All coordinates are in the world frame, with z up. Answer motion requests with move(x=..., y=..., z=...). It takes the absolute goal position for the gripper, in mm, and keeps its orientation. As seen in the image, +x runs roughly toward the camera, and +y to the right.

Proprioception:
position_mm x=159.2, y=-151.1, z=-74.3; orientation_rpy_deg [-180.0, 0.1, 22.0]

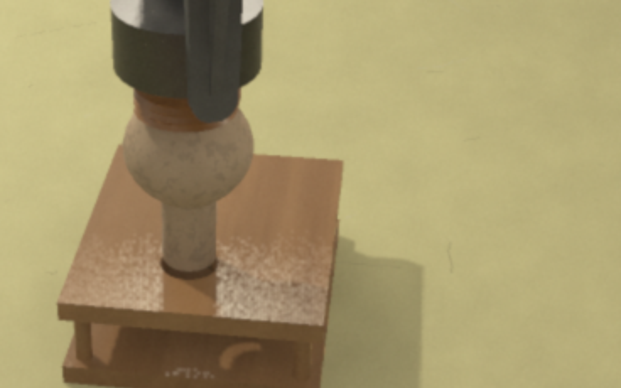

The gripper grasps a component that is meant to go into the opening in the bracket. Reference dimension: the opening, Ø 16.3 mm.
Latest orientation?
[-180.0, 0.1, 22.0]
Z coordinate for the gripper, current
-74.3 mm
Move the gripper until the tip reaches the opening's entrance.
move(x=159.0, y=-151.2, z=-76.6)
